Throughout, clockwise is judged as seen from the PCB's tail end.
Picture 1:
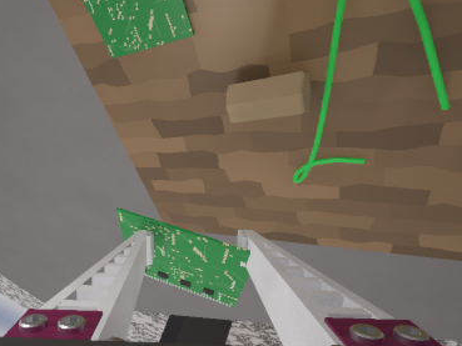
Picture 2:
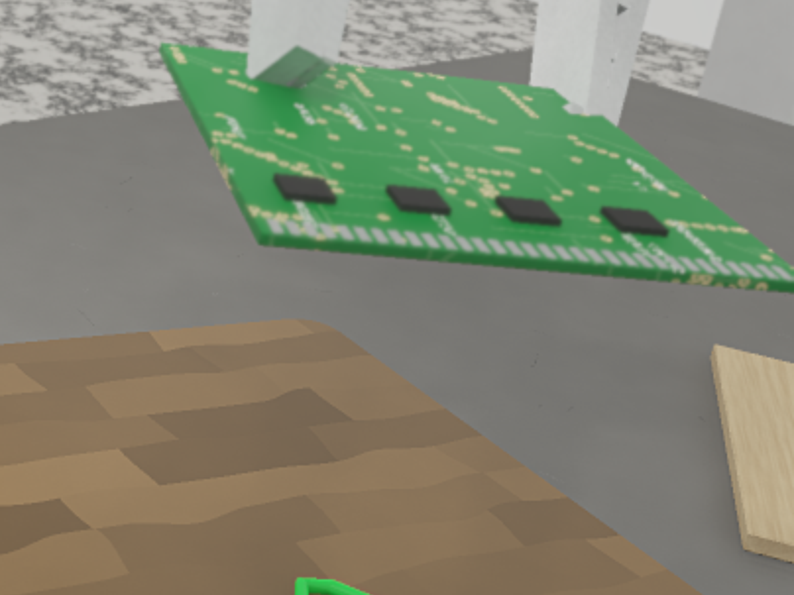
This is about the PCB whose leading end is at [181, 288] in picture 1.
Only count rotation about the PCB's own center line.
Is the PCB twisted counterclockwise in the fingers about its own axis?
No
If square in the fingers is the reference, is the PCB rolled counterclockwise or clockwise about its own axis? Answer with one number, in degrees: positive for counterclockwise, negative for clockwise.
-20
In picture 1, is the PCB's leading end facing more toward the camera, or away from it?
Away
